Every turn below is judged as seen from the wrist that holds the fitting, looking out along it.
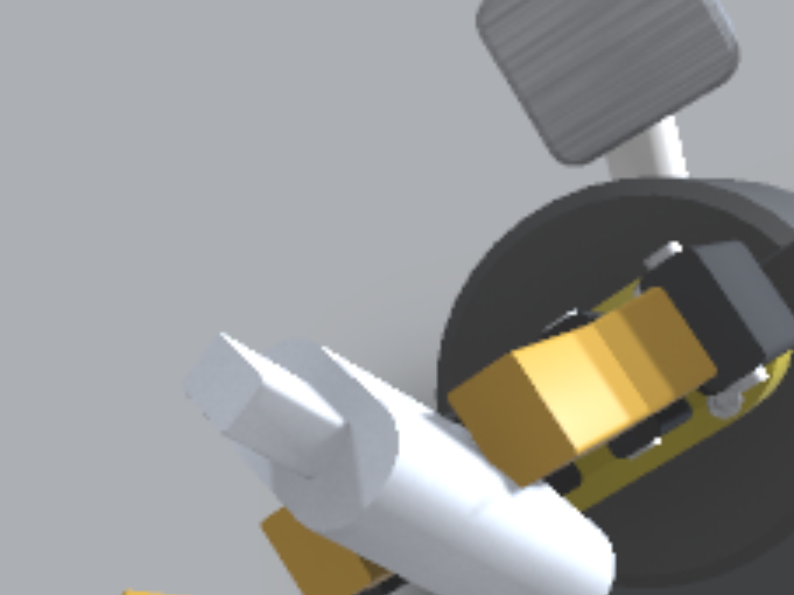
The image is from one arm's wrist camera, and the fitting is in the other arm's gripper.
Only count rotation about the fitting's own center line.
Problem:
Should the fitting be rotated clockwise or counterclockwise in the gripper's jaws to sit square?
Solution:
counterclockwise
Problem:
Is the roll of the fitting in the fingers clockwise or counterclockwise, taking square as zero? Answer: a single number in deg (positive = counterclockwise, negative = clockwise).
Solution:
-23
